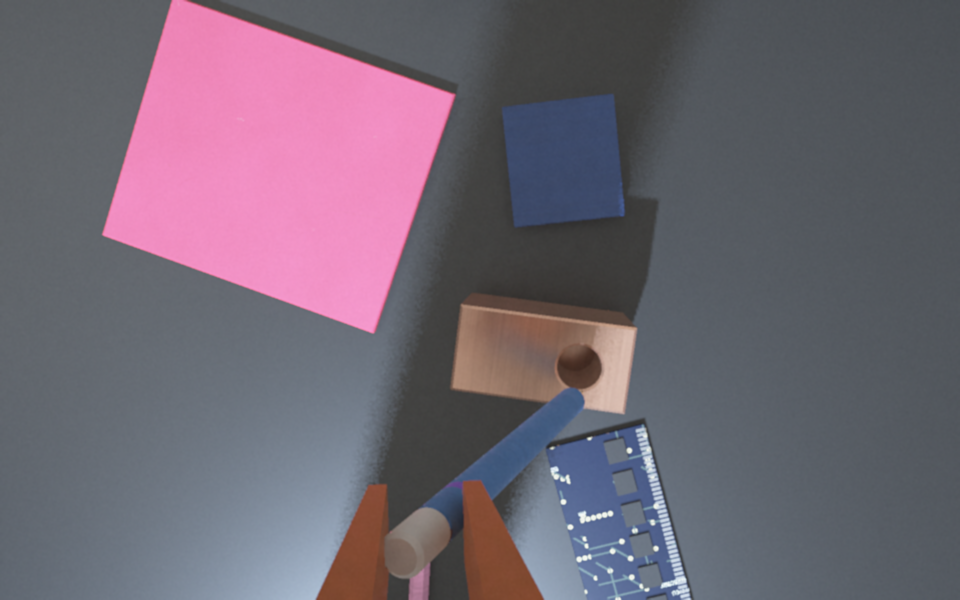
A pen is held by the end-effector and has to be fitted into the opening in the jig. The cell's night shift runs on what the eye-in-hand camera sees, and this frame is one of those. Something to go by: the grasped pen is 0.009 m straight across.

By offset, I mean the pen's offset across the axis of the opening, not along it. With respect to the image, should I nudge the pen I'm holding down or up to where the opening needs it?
up
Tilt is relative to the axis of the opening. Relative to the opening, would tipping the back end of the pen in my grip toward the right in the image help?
Yes
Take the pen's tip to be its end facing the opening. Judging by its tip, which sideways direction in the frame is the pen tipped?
Right
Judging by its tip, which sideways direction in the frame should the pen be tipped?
Left
